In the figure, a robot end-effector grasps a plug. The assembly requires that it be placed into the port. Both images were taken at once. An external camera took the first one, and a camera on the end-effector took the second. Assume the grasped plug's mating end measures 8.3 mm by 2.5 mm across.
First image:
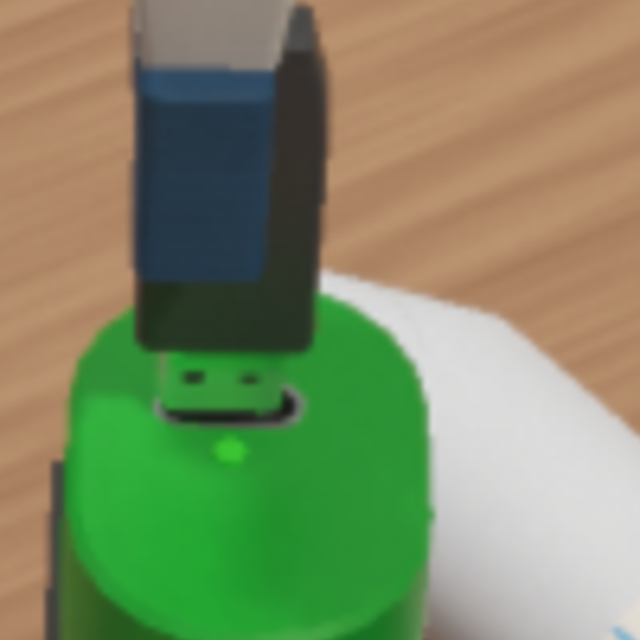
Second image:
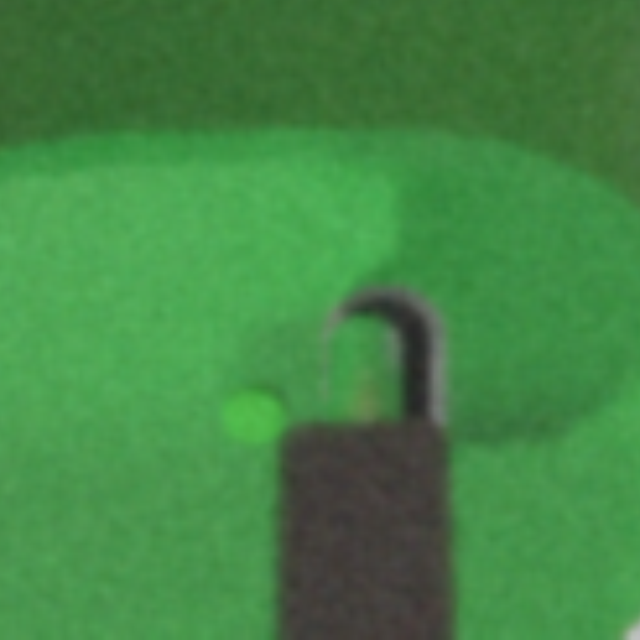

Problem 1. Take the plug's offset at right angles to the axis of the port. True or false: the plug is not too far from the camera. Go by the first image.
True

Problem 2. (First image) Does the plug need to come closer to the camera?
No.

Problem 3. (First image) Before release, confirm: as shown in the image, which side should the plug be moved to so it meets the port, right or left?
Right

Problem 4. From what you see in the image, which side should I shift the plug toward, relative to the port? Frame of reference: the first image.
The right
